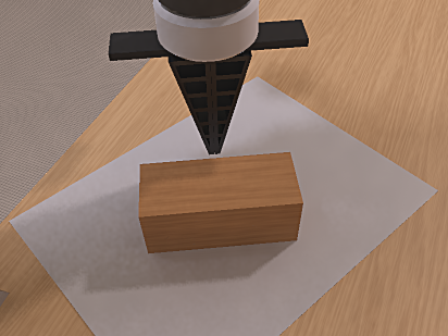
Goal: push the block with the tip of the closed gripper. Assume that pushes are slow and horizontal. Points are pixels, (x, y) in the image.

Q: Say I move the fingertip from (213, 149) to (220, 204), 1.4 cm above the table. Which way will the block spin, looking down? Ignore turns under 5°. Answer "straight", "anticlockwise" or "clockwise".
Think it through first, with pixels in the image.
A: In the image, it goes mostly down.
The center of mass is at (219, 202). Projected to the push's height, it's at (219, 209).
The push's line passes through the center of mass.
Pushing down, through the center of mass, slides it with almost no turn.
Answer: straight
